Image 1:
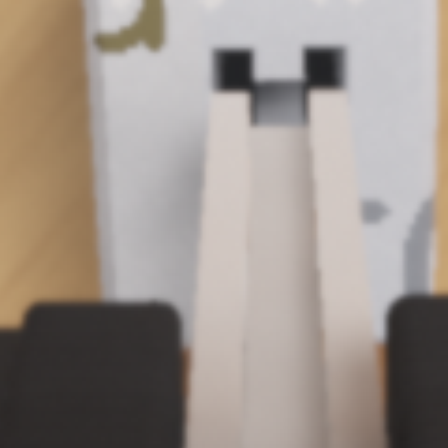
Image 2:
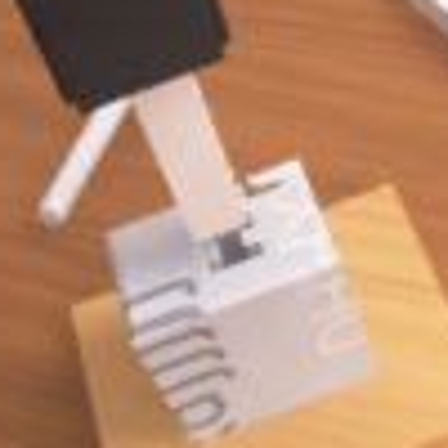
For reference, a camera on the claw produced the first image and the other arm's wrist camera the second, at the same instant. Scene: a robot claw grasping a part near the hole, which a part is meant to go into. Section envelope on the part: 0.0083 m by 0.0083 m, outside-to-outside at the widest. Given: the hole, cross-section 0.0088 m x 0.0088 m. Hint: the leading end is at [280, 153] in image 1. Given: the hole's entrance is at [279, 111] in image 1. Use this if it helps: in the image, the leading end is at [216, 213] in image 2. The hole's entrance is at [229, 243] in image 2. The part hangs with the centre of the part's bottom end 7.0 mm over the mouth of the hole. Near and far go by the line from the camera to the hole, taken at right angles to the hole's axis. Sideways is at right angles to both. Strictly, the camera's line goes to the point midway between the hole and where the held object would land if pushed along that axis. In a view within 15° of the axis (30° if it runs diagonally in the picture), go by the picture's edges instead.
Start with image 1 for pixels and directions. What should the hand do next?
It's lined up and straight, so slide it straight in.
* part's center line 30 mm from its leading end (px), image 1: [285, 410]
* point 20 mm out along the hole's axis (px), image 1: [282, 248]
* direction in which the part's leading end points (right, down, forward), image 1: [0.02, -0.23, 0.97]
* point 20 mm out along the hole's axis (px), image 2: [191, 154]
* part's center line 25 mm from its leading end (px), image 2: [165, 93]
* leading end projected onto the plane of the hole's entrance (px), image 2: [229, 242]
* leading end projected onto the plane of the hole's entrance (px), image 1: [279, 110]
